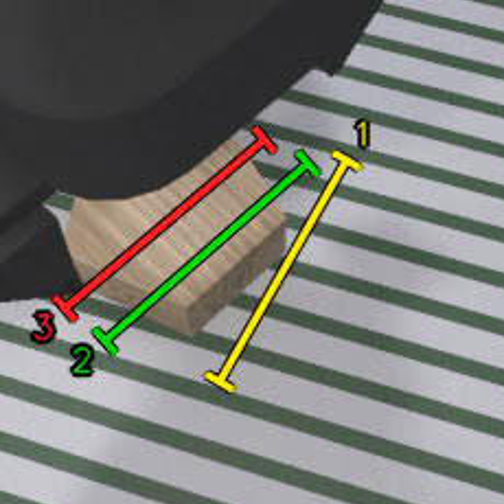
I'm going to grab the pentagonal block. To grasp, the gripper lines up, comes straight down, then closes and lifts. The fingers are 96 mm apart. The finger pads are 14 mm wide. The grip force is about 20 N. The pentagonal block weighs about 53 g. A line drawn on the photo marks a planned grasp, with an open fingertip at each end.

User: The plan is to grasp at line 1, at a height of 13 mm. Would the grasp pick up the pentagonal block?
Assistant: No
